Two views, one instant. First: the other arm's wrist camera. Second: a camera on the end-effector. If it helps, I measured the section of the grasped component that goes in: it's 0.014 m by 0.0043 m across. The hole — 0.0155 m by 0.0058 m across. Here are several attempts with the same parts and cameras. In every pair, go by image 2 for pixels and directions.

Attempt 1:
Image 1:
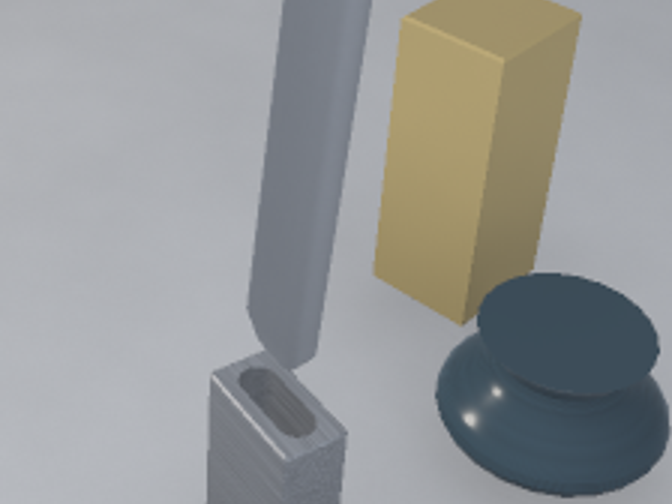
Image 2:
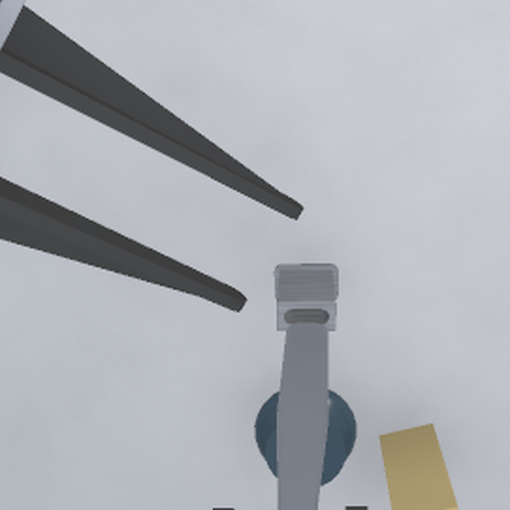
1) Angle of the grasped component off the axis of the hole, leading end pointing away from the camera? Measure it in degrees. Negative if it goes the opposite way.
-3
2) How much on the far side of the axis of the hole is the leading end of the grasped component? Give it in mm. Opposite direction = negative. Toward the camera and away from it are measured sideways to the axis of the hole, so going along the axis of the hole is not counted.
0
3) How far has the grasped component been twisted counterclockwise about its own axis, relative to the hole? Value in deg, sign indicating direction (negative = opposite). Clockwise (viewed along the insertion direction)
0
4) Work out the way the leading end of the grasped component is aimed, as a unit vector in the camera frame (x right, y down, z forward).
[0.03, -0.31, 0.95]

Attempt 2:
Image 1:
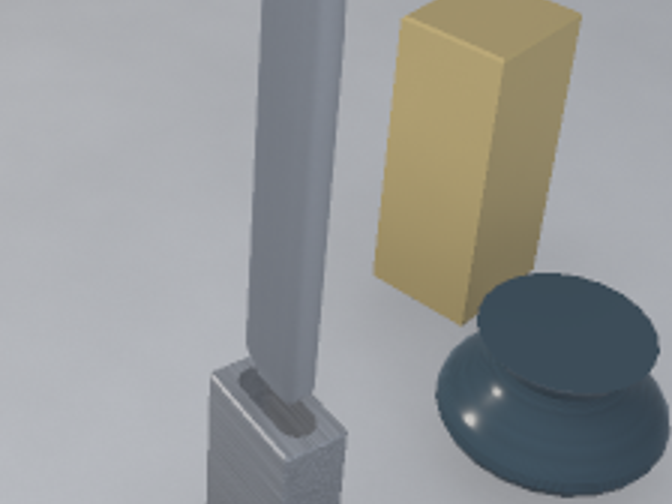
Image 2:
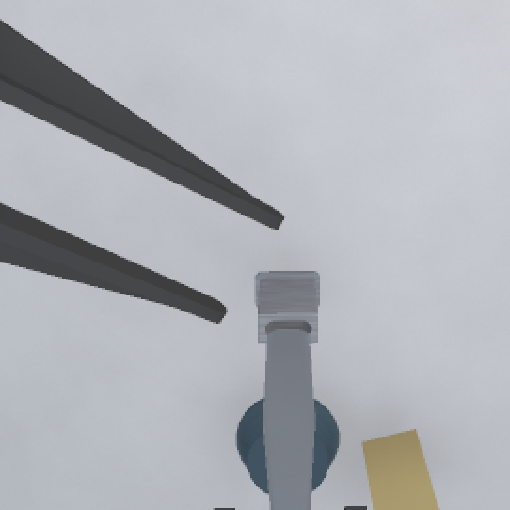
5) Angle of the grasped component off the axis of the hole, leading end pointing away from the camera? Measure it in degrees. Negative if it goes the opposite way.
0
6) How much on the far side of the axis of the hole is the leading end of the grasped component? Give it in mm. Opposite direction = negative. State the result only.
0
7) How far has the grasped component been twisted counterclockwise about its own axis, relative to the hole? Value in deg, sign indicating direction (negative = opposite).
0
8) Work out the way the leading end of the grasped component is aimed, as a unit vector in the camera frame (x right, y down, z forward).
[-0.02, -0.29, 0.96]

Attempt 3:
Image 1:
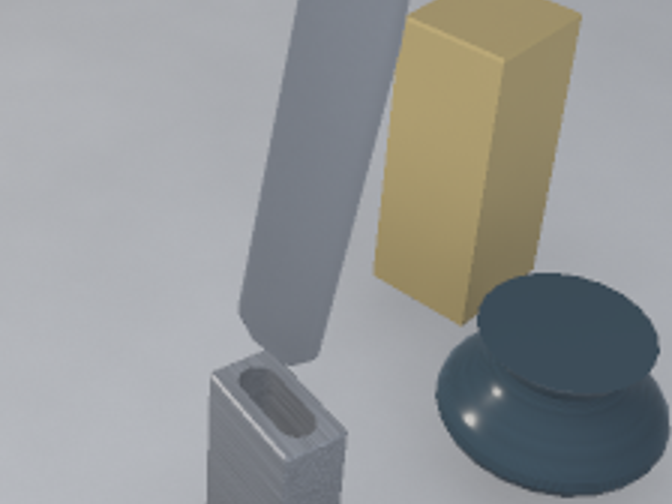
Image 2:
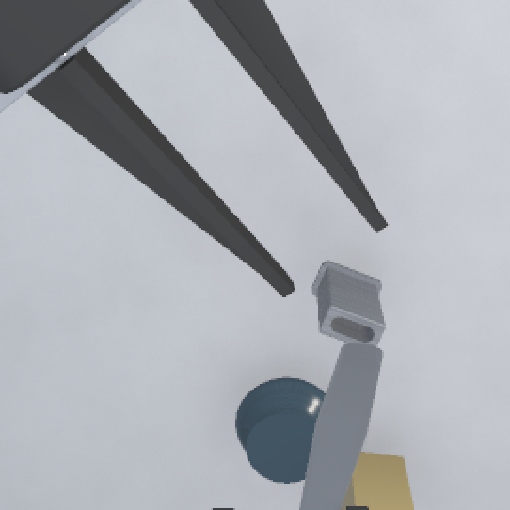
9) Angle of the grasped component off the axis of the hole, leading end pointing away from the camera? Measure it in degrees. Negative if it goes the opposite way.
+6
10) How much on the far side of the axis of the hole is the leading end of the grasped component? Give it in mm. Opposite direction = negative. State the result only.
+4
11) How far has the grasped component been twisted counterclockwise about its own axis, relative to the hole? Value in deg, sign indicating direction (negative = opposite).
+18
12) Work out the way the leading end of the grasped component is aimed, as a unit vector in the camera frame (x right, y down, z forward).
[0.17, -0.24, 0.96]
